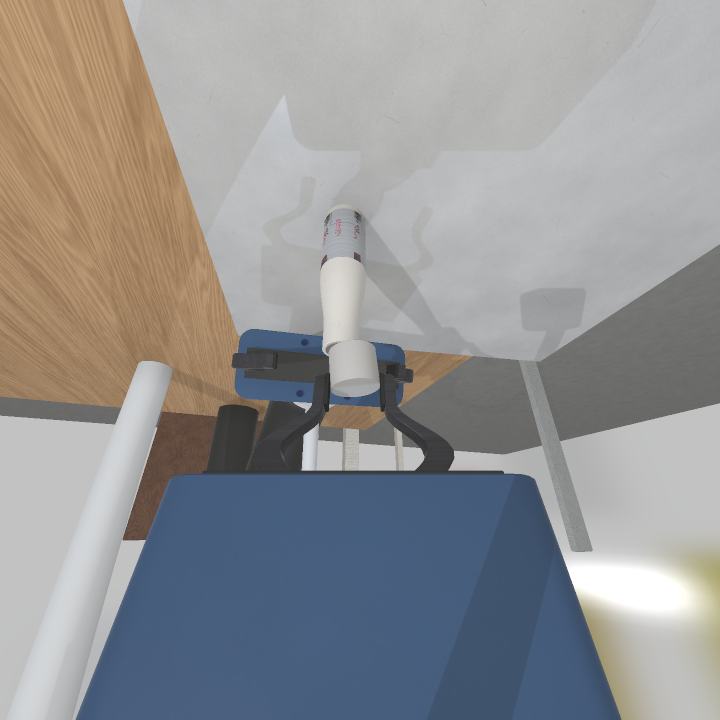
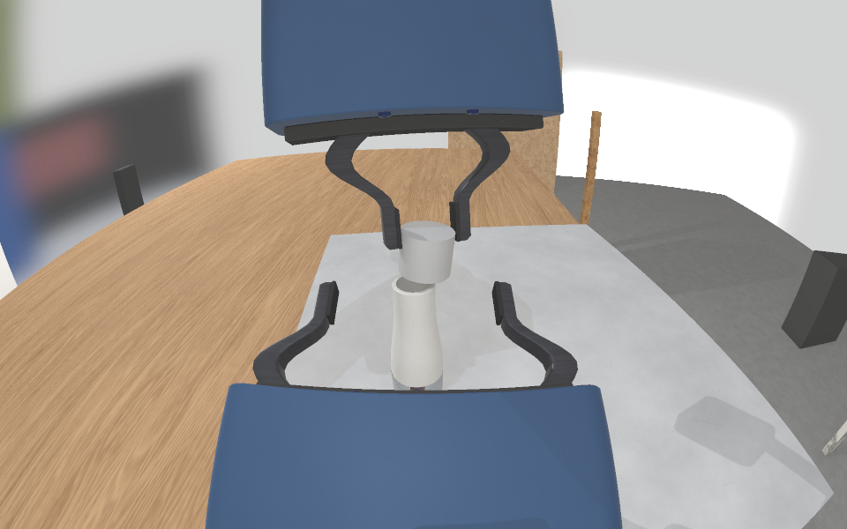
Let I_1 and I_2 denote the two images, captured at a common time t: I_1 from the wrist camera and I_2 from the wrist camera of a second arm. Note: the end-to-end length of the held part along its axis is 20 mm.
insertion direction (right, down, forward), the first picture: [0.00, -0.89, 0.46]
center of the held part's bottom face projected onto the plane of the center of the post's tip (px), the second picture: (424, 276)
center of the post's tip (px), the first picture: (340, 350)

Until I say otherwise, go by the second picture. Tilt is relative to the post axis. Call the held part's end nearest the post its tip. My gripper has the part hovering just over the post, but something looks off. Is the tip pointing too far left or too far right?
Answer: Too far left.

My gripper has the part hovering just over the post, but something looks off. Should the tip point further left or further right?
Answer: Further right.
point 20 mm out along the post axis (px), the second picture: (412, 242)
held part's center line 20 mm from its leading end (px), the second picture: (428, 230)
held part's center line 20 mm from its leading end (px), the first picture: (355, 388)
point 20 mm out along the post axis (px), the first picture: (339, 385)

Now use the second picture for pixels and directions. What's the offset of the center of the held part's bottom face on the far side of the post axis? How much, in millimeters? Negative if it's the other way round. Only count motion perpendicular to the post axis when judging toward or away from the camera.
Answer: 5.4

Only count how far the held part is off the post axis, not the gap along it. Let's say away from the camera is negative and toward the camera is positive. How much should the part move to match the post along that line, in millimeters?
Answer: +5.4 mm
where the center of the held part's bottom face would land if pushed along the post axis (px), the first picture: (352, 346)
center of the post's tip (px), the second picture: (413, 282)
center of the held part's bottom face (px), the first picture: (352, 351)
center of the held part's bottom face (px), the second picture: (424, 271)
